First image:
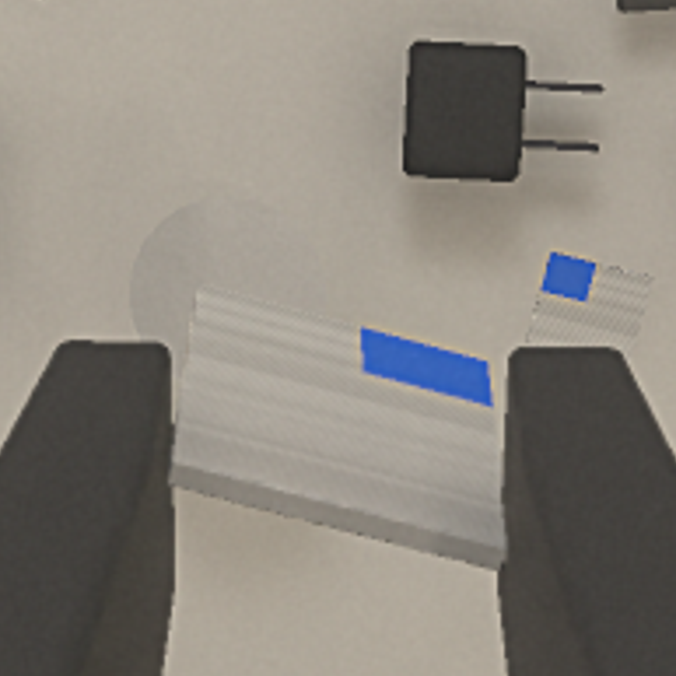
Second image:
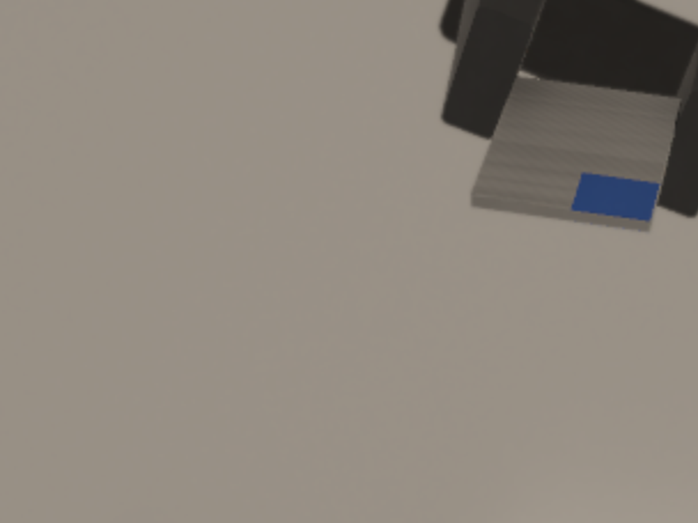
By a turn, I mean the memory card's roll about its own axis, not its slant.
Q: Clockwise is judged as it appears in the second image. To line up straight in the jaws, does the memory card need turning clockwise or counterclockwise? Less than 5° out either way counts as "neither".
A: Clockwise

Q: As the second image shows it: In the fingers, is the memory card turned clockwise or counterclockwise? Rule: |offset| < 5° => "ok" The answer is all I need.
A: Counterclockwise

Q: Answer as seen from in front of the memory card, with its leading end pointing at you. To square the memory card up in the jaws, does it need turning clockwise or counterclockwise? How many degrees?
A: Clockwise, 15.6°
